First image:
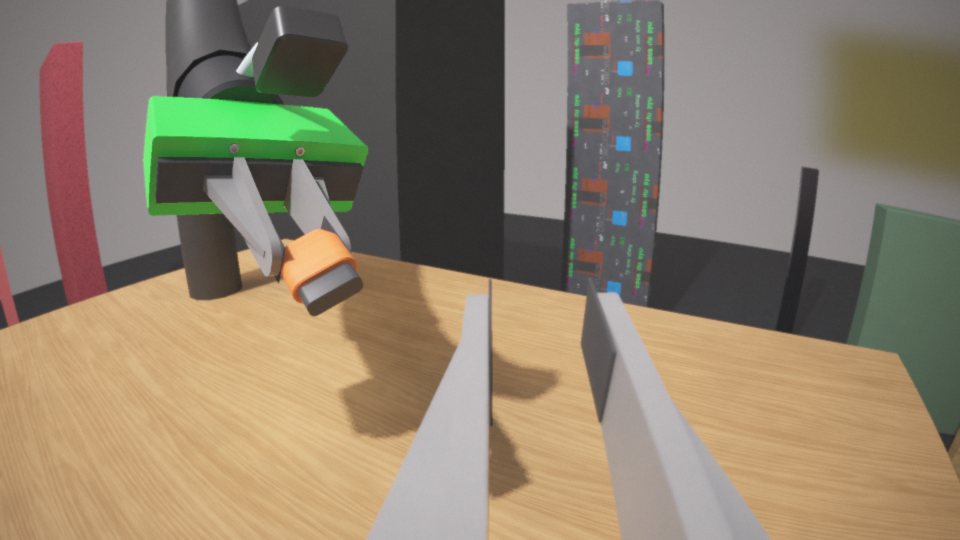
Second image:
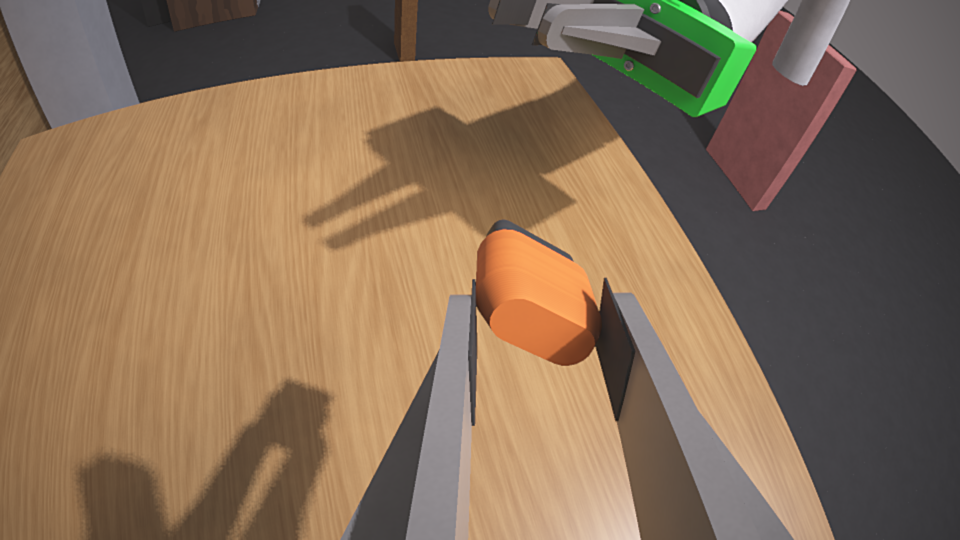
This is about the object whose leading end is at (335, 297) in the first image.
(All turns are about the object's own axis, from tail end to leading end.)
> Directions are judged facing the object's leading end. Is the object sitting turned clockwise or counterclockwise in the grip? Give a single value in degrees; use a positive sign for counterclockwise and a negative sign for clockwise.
31
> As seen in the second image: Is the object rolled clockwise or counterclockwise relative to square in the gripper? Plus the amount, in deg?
Clockwise, 31 degrees
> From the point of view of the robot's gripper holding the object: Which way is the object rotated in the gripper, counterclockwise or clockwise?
Clockwise
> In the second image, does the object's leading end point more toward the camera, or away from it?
Away
